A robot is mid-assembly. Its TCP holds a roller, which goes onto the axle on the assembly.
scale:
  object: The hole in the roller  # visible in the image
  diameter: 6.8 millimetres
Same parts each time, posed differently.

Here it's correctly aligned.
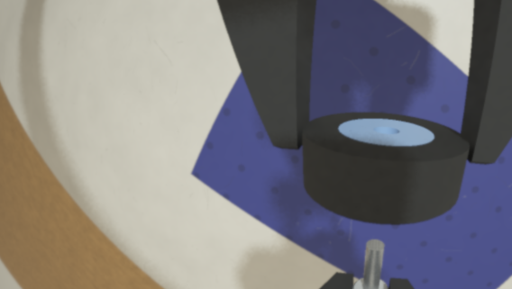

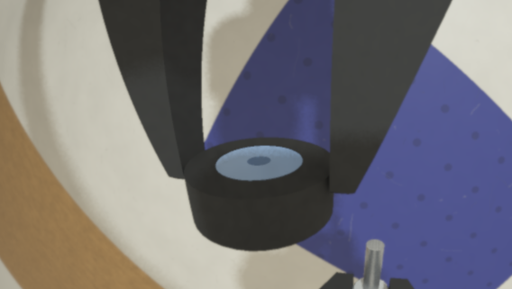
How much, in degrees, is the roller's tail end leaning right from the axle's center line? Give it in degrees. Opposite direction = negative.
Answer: 1
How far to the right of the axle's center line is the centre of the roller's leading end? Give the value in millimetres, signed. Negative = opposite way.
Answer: -34.0
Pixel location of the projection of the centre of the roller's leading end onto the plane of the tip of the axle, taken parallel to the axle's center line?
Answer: [267, 238]

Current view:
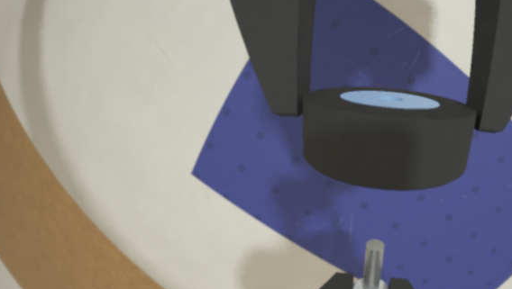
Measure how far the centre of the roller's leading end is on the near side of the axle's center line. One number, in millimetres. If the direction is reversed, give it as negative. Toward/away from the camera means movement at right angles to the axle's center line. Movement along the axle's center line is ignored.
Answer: 0.3
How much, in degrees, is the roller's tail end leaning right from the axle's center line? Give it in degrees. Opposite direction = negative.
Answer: 0
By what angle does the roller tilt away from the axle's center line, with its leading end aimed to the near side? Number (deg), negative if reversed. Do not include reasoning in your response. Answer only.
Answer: 0
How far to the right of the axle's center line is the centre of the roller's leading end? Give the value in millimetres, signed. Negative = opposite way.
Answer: 0.2
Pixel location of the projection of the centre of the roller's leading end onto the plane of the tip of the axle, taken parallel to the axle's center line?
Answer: [375, 245]

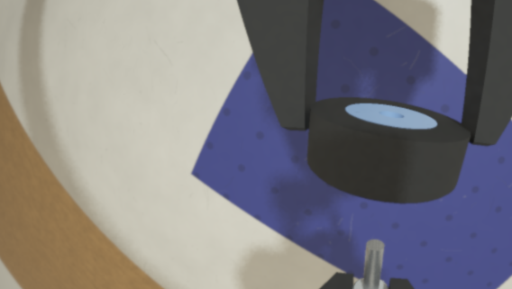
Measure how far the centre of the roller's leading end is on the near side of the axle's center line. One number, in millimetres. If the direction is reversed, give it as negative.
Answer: -3.8
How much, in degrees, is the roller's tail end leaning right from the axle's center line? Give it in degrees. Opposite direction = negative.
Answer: 4
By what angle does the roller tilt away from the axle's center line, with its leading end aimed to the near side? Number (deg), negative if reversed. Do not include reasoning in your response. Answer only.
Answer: 0
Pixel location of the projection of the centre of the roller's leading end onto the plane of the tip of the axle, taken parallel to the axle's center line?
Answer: [375, 237]

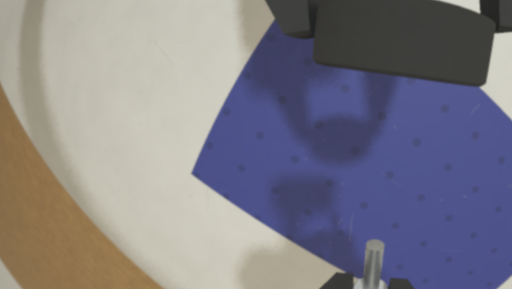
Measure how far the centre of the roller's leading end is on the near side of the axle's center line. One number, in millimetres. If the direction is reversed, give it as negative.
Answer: -1.2
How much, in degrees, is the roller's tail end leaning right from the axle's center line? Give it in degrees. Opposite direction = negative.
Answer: 2
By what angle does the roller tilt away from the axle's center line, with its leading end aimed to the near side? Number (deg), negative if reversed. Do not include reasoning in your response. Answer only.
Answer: 0
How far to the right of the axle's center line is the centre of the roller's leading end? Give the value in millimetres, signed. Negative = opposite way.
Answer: 1.7
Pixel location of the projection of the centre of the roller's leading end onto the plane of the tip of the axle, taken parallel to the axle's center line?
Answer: [381, 243]

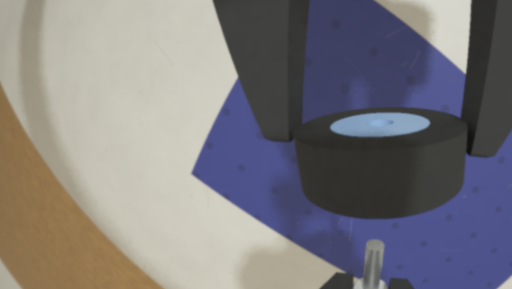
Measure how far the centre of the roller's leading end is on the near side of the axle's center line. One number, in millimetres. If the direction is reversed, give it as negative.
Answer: 2.0
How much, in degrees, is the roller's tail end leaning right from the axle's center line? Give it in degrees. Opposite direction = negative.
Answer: -8
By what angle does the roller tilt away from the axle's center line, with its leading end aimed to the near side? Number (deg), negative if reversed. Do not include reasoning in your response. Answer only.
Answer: 0
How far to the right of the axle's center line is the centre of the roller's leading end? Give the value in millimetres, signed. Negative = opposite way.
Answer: 0.1
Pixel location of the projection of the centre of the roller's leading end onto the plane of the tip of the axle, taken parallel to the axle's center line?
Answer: [375, 248]

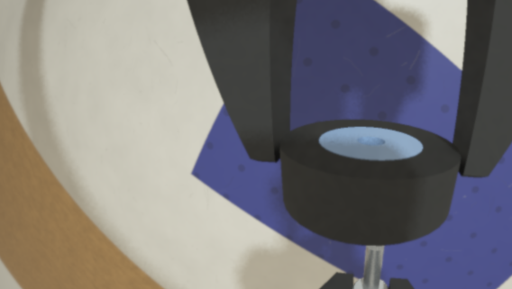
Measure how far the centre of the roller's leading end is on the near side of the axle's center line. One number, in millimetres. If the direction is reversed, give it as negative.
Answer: 6.2
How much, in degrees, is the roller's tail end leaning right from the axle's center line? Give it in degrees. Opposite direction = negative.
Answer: 0
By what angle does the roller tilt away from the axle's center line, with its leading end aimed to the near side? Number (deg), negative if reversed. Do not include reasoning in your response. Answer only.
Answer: 0
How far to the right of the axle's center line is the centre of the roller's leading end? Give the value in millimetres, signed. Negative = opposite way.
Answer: -3.5
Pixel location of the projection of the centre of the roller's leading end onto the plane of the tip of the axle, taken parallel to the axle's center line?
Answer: [362, 256]

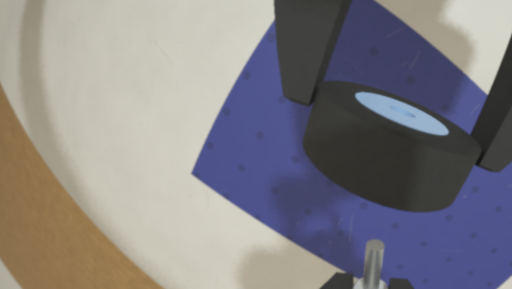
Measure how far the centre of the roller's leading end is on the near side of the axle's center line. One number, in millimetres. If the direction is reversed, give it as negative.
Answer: 1.2
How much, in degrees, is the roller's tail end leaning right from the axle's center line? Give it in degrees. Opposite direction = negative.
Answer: 16
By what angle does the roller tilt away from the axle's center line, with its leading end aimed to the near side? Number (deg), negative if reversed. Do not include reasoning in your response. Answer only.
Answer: -1
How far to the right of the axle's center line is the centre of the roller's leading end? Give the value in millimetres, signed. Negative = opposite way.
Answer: -0.6
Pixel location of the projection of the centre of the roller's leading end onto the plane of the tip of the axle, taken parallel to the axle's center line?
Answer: [373, 247]
